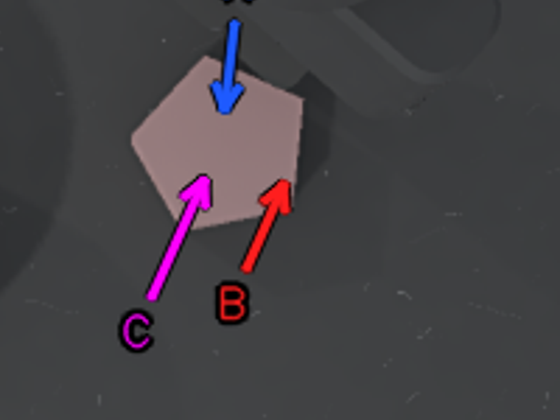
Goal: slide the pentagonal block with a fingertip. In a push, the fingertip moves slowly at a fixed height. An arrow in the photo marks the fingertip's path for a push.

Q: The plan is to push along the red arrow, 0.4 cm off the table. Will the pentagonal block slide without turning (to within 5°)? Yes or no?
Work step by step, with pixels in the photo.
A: The push goes from (246, 268) to (283, 185).
In the photo, it goes mostly up.
The center of mass is at (220, 148).
The push's line passes right of the center of mass.
Pushing up, right of the center of mass, turns it counterclockwise.
Answer: No
